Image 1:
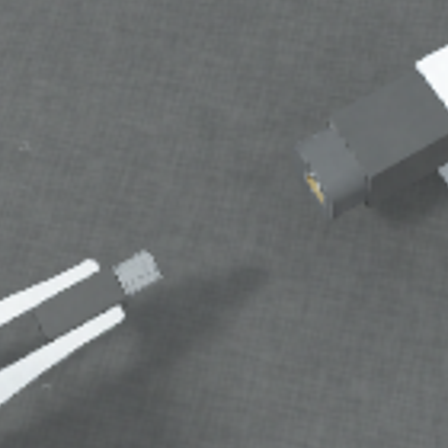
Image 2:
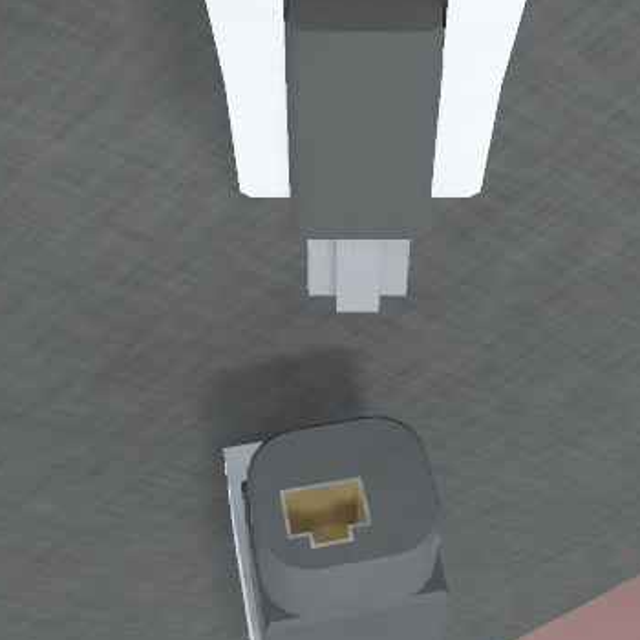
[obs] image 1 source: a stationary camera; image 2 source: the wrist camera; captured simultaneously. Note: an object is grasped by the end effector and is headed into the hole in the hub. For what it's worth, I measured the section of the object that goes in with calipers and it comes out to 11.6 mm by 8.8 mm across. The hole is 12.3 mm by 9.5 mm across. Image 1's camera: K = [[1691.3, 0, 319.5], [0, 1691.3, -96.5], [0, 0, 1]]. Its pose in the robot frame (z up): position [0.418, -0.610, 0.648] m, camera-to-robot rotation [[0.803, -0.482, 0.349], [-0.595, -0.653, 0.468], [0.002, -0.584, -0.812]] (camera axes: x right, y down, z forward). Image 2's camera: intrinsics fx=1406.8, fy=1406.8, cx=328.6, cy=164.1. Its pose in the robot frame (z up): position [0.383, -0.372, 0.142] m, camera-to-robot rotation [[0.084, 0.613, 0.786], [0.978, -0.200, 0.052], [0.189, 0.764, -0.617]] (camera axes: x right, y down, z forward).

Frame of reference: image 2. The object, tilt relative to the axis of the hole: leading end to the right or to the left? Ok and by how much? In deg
0°
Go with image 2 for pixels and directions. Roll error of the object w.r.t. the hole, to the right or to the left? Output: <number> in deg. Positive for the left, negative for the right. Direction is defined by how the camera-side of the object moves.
11
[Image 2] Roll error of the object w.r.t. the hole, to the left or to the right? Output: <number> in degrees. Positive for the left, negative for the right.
11
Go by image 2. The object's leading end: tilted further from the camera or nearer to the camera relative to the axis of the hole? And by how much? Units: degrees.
0°
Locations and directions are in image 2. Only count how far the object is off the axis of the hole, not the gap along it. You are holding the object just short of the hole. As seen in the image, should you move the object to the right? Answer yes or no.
No
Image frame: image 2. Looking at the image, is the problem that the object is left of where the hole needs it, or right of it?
It's right of it.
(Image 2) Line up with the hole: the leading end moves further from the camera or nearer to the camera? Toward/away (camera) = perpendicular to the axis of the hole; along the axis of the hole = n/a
further
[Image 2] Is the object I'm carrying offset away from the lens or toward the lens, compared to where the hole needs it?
It's offset toward the lens.
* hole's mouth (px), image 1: (315,188)
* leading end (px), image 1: (154,264)
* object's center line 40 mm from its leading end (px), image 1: (59,317)
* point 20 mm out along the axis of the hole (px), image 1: (271,212)
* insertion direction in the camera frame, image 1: [0.85, -0.42, 0.31]
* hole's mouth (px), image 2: (325,507)
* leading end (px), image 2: (356,274)
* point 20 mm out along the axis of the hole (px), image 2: (324,448)
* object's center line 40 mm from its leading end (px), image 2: (363,44)
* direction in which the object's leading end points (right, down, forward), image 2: [0.00, 0.63, 0.78]
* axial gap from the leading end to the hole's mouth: 69.3 mm
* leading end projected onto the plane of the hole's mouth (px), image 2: (350,520)
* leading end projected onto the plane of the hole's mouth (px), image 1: (310,177)
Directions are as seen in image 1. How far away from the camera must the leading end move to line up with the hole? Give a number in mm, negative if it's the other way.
1.4
